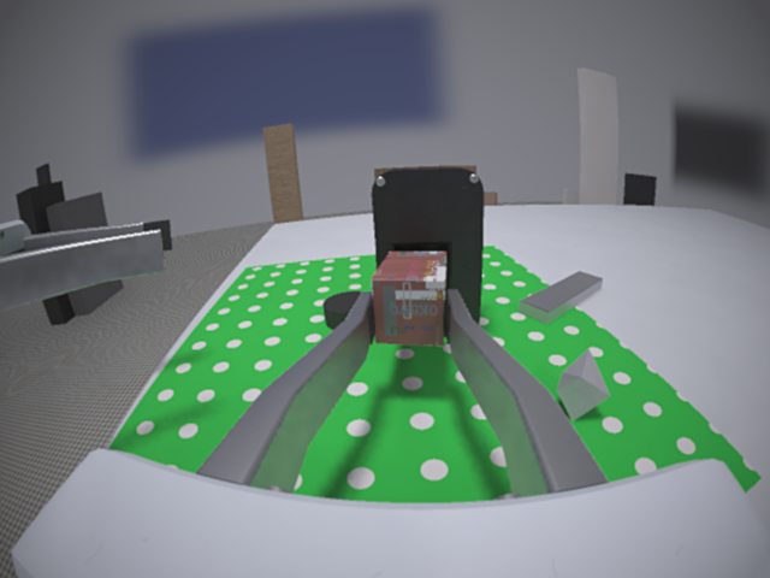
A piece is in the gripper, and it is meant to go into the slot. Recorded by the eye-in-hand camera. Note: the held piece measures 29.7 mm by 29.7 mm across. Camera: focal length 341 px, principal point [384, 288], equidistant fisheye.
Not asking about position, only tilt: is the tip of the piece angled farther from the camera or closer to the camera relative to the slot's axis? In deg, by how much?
3° farther
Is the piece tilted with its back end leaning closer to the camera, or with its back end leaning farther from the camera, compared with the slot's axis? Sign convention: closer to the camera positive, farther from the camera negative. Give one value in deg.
3
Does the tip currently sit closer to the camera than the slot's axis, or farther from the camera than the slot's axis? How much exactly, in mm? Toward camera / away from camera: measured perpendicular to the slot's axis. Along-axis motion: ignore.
0.6 mm farther
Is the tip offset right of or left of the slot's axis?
left
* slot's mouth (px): [421, 271]
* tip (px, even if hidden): [418, 277]
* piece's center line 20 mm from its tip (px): [415, 290]
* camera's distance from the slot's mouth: 19.3 cm
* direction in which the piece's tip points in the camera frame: [0.18, -0.33, 0.93]
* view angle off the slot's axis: 20°
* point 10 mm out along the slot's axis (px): [422, 277]
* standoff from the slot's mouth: 8.2 mm
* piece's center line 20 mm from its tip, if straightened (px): [418, 292]
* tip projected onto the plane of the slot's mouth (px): [418, 272]
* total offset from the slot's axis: 2.0 mm
